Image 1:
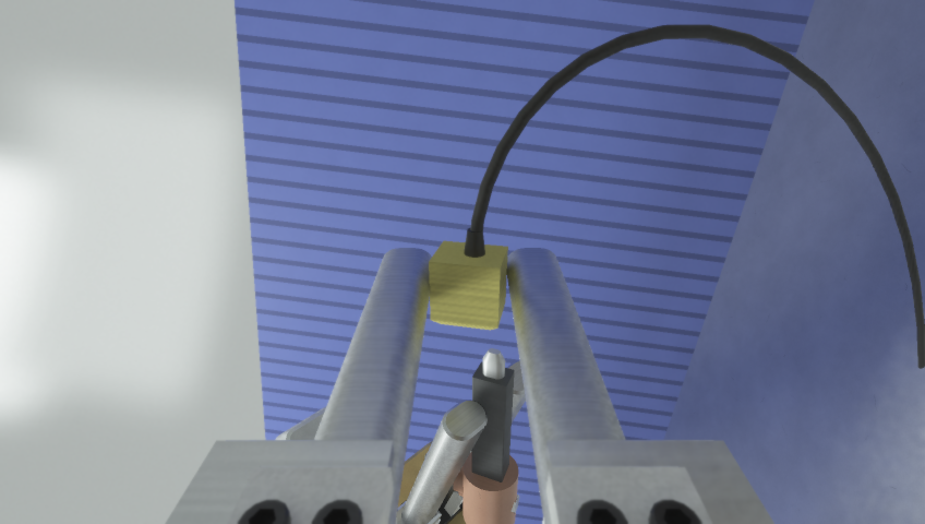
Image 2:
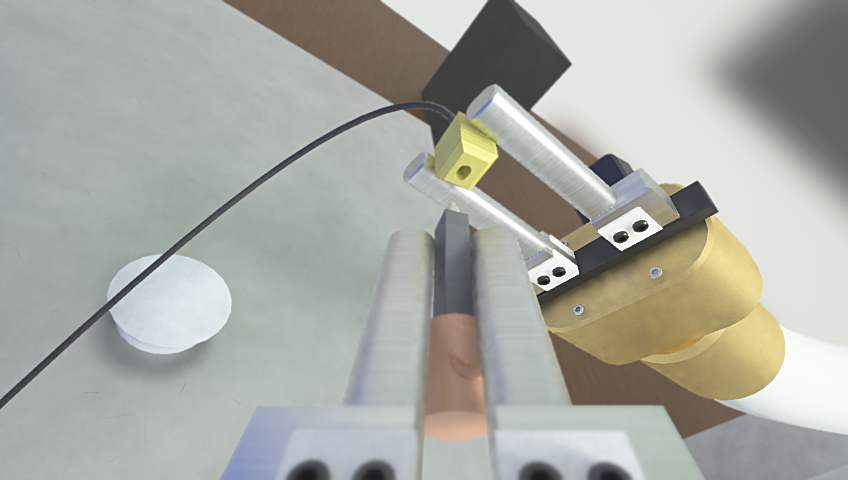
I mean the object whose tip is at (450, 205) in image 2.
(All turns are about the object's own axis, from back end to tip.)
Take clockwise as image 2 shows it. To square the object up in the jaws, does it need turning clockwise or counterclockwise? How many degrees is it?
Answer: 21° counterclockwise
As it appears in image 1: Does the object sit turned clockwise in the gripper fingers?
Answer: no
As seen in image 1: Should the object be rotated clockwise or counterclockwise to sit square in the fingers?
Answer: clockwise
